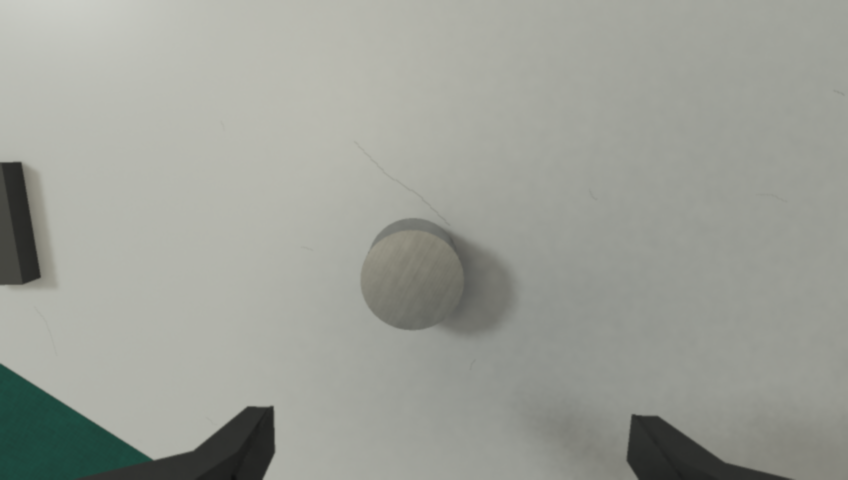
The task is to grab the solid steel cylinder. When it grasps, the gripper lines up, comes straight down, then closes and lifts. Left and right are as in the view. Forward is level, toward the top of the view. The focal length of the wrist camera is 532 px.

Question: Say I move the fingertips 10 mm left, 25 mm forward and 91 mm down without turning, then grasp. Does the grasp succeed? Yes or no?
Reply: Yes

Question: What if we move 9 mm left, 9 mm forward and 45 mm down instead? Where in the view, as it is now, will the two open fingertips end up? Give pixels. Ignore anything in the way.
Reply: (282, 333) and (552, 339)

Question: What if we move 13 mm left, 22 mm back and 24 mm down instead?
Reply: (258, 452) and (552, 459)

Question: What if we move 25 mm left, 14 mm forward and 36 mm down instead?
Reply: (222, 328) and (509, 335)

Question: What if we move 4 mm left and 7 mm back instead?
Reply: (262, 453) and (612, 461)

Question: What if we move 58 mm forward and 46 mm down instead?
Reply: (303, 184) and (588, 192)

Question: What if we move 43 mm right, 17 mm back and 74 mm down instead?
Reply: (436, 366) and (662, 371)

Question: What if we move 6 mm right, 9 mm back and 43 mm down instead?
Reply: (328, 384) and (596, 390)

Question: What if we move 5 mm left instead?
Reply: (254, 429) and (607, 437)
